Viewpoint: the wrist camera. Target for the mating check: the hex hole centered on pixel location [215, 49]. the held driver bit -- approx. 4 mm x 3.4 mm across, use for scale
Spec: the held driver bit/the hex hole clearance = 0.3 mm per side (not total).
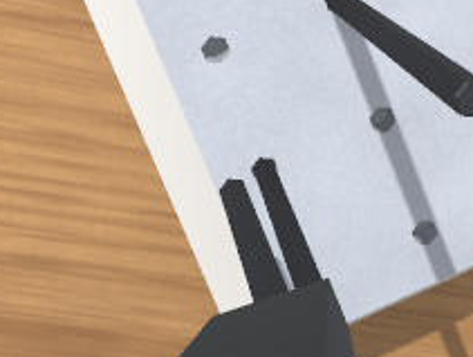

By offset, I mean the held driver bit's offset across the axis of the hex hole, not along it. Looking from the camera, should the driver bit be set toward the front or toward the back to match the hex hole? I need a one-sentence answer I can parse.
It should be set toward the front.
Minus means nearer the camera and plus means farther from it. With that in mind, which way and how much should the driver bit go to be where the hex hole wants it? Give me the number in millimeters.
-13.2 mm
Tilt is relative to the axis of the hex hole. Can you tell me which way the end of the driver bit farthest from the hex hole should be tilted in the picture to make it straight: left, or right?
Left
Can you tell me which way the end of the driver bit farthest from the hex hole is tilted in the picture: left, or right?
Right
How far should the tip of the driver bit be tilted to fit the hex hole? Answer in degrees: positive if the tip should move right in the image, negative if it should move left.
+2°
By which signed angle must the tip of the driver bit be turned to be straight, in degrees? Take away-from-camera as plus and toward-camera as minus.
-2°
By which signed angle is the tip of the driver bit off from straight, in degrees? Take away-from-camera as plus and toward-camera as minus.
+2°
